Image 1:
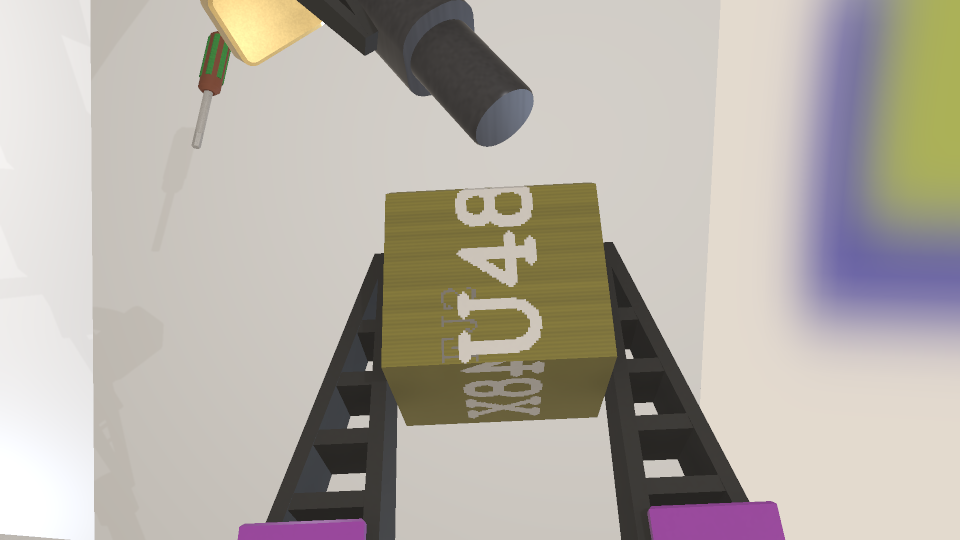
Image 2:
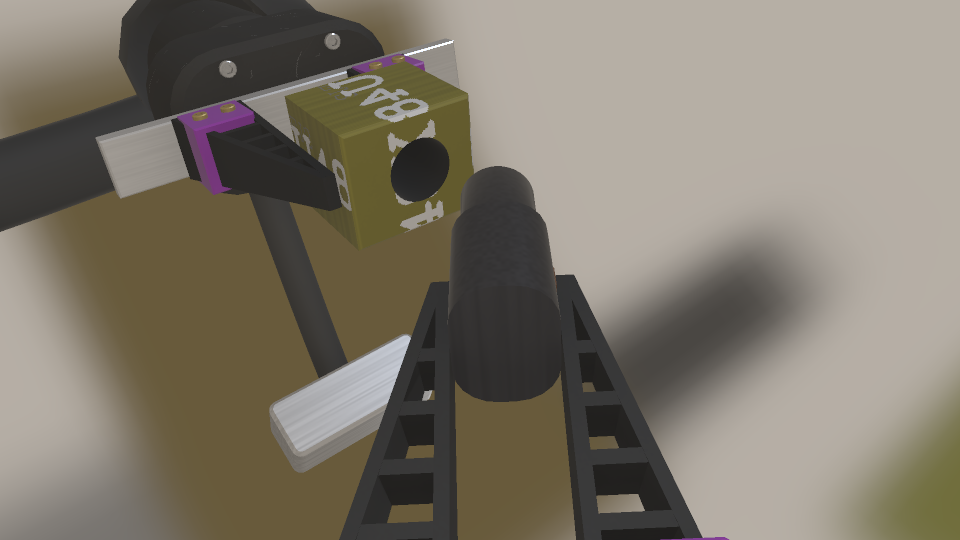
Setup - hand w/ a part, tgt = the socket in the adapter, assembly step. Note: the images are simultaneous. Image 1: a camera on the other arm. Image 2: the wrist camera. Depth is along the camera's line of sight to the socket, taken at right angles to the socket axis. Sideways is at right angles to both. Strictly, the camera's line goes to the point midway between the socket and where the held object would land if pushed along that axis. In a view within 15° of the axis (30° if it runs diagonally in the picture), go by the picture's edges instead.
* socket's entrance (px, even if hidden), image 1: [501, 232]
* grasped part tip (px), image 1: [505, 118]
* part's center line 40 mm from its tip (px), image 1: [398, 5]
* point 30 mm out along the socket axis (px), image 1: [494, 102]
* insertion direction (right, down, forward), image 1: [0.04, 0.89, -0.46]
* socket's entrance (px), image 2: [420, 170]
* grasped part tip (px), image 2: [497, 197]
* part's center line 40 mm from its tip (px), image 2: [503, 312]
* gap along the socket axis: 29.3 mm
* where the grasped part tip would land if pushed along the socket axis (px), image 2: [426, 150]
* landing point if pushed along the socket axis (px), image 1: [512, 243]

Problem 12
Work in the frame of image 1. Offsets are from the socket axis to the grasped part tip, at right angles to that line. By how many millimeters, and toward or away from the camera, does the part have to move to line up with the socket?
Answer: 4.5 mm toward the camera.
